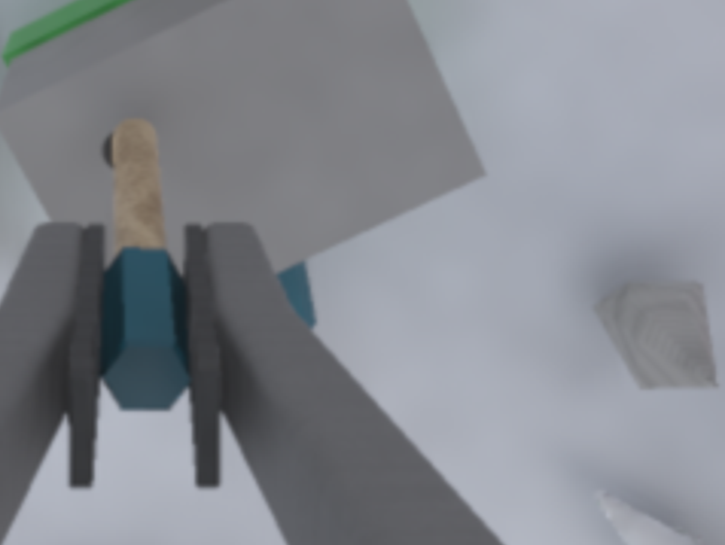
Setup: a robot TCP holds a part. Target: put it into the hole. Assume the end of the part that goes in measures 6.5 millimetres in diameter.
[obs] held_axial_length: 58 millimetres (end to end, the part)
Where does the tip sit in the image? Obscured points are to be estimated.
(134, 137)
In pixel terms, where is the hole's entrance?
(124, 150)
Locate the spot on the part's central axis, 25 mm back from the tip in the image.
(139, 220)
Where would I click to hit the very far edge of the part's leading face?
(135, 157)
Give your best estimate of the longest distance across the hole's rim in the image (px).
45
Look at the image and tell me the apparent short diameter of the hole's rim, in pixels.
42
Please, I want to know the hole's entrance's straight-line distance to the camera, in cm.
17.6 cm
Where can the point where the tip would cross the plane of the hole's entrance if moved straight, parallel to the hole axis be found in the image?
(134, 131)
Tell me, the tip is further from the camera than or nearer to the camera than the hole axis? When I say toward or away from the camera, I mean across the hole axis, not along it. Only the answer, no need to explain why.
nearer
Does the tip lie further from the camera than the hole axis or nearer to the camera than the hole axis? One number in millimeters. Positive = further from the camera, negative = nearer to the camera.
-3
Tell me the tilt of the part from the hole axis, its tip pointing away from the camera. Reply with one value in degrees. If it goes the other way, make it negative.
-7
